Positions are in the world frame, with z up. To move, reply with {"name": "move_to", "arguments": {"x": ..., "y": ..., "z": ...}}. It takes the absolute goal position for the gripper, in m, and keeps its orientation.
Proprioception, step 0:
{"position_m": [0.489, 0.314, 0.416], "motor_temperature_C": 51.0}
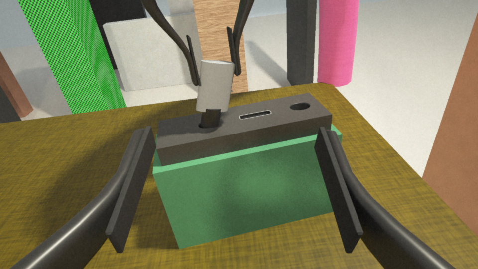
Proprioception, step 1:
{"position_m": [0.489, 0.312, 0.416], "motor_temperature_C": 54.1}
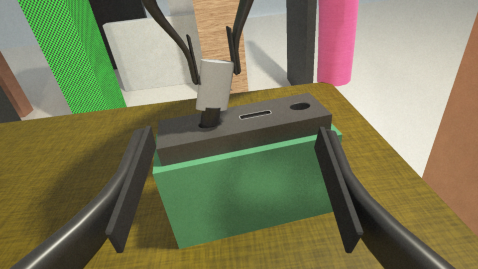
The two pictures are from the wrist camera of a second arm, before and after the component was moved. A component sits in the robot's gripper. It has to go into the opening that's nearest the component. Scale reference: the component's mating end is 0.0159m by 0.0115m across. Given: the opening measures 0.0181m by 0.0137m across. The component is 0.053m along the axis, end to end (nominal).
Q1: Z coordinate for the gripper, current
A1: 0.416
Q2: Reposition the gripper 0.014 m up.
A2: {"name": "move_to", "arguments": {"x": 0.489, "y": 0.312, "z": 0.430}}
